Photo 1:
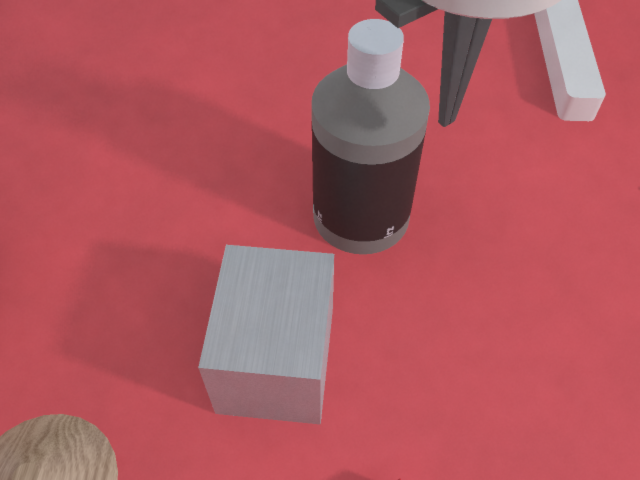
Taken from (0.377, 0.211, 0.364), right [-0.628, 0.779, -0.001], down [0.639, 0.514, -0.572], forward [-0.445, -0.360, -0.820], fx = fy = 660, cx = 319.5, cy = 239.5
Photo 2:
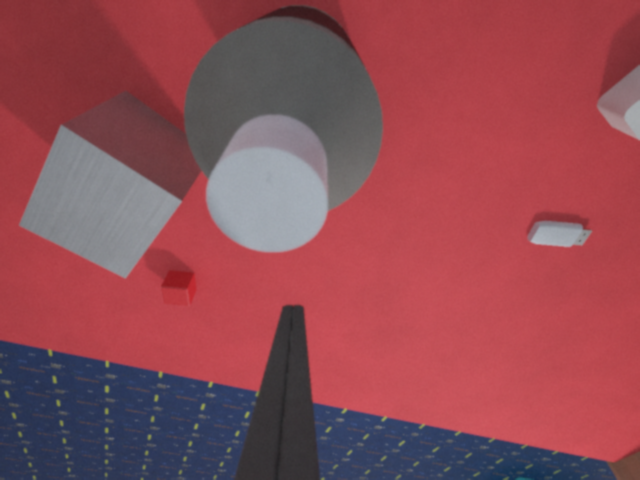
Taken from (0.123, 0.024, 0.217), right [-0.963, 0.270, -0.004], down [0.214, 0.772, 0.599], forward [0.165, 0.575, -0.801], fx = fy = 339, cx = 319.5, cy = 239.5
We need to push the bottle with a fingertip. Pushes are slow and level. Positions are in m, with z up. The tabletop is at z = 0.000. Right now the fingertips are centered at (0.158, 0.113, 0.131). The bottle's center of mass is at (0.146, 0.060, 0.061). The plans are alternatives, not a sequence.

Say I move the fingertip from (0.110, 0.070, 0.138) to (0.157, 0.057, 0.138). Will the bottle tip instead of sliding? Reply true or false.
true

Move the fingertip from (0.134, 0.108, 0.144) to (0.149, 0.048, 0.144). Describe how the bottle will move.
It starts to tip over.

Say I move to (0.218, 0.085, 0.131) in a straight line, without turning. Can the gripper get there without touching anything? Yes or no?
Yes
